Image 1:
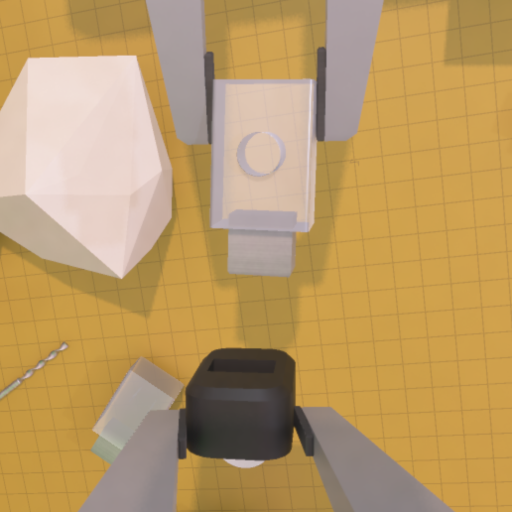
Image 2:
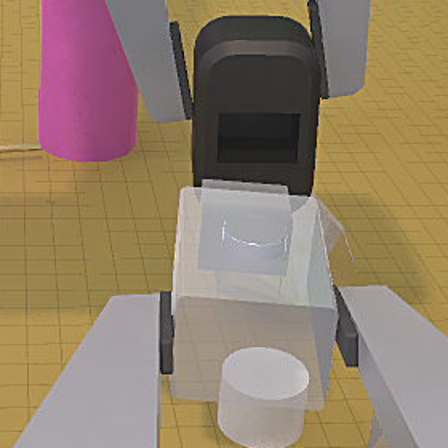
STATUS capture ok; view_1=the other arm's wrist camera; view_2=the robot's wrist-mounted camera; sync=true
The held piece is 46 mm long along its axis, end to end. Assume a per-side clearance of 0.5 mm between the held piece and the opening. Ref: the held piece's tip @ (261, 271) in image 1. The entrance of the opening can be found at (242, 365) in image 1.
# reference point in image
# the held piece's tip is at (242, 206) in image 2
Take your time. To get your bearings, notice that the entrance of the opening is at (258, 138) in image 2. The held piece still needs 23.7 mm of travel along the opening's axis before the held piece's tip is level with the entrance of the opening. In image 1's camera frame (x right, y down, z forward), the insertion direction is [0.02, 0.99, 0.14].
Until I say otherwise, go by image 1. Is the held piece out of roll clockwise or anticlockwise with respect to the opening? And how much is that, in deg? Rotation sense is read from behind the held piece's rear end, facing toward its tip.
clockwise, 3 deg

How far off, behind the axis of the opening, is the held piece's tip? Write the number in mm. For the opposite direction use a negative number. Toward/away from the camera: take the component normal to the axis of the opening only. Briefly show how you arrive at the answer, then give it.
Image 1: tip at (261, 271), opening at (242, 365)
Image 2: tip at (242, 206), opening at (258, 138)
Let g be the gap along the axis, d the offset away from image 1's camera, and s the offset to the right in image 1
s ≈ 5.0 mm
In image 1 it looks 23.1 mm out along the axis: 0.96 g + 0.28 d = 23.1
In image 2 it looks 11.7 mm out along the axis: 0.46 g + 0.88 d - 0.1 s = 11.7
Solving: g = 23.6 mm, d = 1.5 mm
Final answer: +1.5

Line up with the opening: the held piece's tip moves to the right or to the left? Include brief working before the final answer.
Tip at (261, 271), opening at (242, 365)
Gap along the axis ≈ 23.7 mm
Pushed straight in, it lands at (262, 364)
Its miss has a component of 20.0 px to the right
Scale that way ≈ 3.97 px/mm
Offset = 20.0 / 3.97 = 5.0 mm
Final answer: left

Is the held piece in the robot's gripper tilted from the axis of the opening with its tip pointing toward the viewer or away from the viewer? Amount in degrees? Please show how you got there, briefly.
If it were straight, the held piece would be seen about 81° from end-on
It's seen about 78° from end-on
Its rear end leans 81 - 78 = 3° toward the viewer, so its tip points away from the viewer
Final answer: away, 3 deg

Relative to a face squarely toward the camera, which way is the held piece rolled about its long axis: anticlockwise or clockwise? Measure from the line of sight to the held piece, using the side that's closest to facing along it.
clockwise

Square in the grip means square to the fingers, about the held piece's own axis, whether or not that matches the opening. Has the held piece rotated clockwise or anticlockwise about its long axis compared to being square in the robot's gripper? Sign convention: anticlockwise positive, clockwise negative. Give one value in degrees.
-7

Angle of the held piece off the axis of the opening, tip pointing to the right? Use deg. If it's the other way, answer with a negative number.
-2

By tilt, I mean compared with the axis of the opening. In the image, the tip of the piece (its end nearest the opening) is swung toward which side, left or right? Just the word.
left
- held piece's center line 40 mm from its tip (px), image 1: (266, 106)
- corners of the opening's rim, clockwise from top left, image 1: (213, 358), (276, 360), (273, 373), (206, 371)
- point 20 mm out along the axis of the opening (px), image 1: (241, 287)
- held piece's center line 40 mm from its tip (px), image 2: (250, 331)
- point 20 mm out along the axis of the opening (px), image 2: (267, 187)
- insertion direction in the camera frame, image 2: [-0.01, -0.38, 0.93]
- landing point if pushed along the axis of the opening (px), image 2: (233, 146)

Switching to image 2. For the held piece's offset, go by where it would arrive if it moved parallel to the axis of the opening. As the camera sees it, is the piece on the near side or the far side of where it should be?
the far side

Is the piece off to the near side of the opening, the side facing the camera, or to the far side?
far

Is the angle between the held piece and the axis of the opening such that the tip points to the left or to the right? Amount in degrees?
right, 2 deg

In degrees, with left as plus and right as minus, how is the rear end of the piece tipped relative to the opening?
+2°
